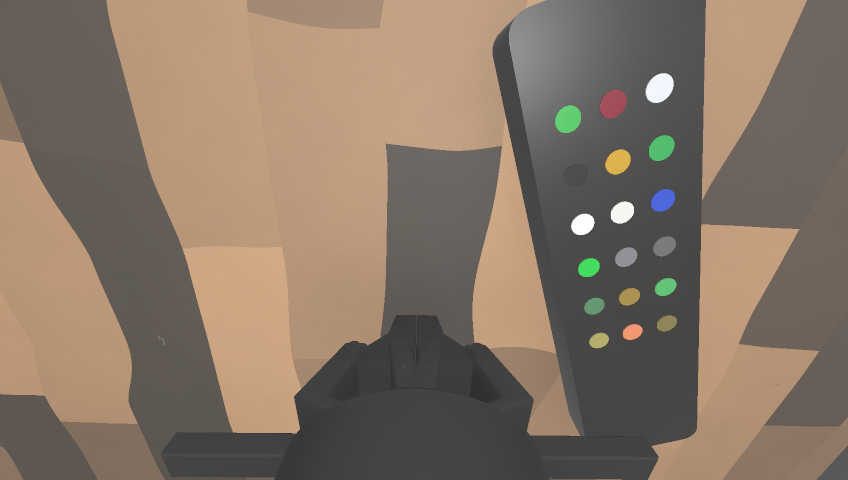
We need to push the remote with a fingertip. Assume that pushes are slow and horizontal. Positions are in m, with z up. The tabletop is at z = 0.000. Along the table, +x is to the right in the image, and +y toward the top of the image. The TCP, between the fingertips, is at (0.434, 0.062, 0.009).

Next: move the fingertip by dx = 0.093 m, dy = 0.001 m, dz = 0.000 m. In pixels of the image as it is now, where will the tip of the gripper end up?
(647, 328)

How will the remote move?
It slides, and turns counterclockwise by about 30° (seen from above).

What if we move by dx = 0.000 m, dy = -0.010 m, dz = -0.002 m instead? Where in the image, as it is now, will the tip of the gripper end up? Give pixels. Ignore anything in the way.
(417, 347)

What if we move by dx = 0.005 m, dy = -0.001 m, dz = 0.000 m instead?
(428, 333)

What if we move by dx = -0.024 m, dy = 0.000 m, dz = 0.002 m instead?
(356, 335)
